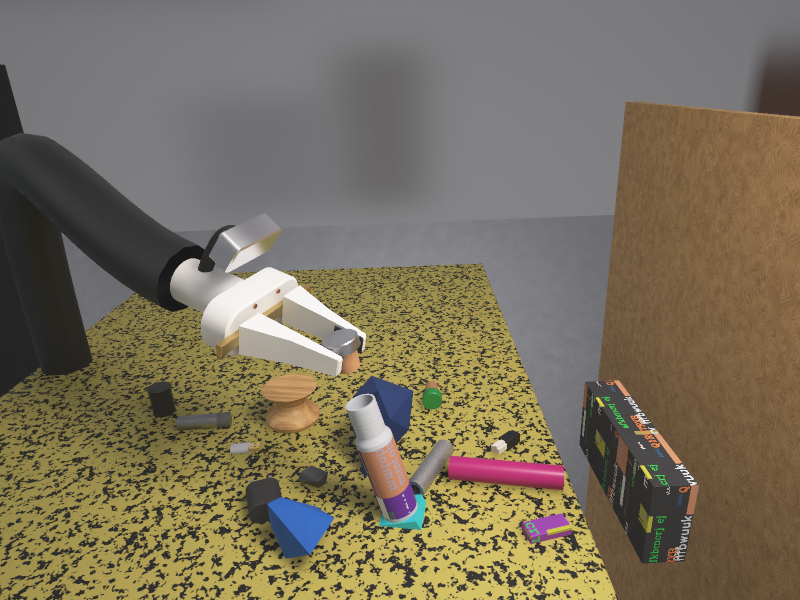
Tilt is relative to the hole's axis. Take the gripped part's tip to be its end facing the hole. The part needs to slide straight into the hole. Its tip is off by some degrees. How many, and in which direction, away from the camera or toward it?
6 degrees, away from the camera.

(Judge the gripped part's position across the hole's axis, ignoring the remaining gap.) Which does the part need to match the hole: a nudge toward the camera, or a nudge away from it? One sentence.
It needs a nudge toward the camera.
